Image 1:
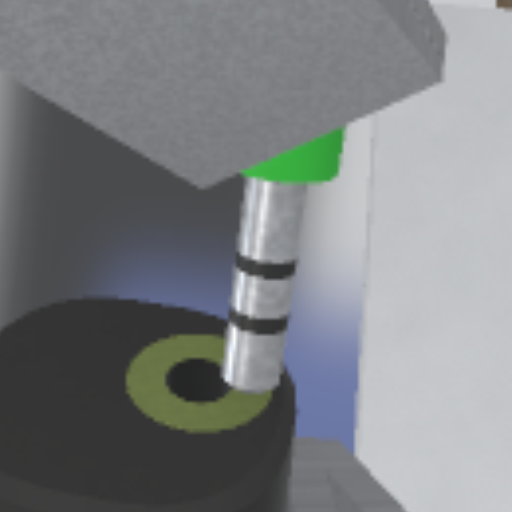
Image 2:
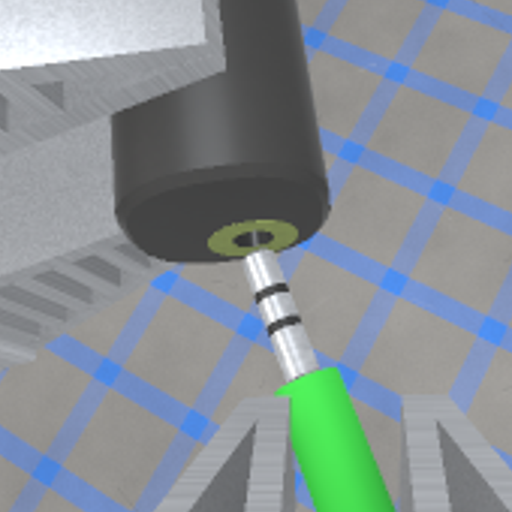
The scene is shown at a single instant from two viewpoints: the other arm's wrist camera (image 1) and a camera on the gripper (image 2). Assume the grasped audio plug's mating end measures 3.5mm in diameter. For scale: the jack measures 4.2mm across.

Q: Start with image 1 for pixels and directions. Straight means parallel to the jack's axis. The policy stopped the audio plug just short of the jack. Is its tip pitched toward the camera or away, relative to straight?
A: Its tip is pitched toward the camera.

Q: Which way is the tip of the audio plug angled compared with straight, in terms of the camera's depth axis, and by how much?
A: Toward the camera, 13°

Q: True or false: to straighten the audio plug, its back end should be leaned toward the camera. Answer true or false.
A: true

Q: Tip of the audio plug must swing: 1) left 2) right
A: 2

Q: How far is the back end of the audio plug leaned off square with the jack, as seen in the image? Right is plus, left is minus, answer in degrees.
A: 4°

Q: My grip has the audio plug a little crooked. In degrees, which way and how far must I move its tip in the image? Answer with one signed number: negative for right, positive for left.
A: -4°

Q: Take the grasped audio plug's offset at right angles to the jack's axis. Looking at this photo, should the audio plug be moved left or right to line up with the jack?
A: It should be moved left.
